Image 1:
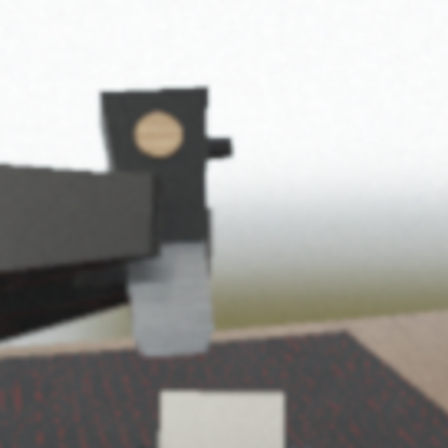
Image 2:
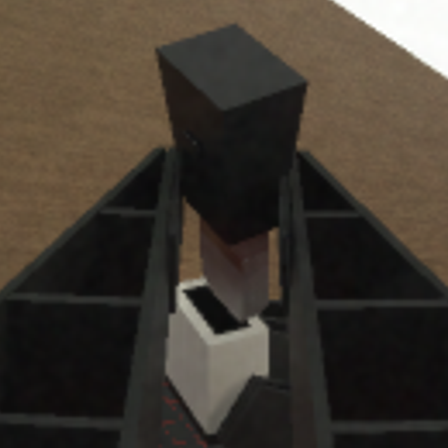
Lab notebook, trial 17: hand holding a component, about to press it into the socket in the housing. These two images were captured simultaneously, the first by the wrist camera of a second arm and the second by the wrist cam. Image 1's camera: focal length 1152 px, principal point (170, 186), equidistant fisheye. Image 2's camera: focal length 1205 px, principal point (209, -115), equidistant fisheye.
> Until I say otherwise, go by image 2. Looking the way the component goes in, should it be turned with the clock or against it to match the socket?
With it

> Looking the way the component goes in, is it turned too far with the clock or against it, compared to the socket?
Against it

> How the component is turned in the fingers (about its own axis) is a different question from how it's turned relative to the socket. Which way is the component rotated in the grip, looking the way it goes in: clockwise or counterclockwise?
counterclockwise

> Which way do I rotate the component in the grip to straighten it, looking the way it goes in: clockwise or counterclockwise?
clockwise

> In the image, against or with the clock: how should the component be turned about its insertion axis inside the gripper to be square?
with the clock

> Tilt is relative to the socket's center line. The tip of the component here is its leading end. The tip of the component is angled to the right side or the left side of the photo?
It is angled to the right side.

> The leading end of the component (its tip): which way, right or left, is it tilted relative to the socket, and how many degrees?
Right, 2°

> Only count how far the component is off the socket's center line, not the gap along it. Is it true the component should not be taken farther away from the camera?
No

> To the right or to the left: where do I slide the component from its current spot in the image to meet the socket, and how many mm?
To the left, 3.2 mm

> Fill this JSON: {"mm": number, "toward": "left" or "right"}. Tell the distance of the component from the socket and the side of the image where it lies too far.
{"mm": 3.2, "toward": "right"}

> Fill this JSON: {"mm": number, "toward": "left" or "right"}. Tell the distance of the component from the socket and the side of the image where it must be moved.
{"mm": 3.2, "toward": "left"}

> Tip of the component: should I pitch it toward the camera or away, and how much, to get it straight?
Toward, 8°

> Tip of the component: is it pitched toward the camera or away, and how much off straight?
Away, 8°
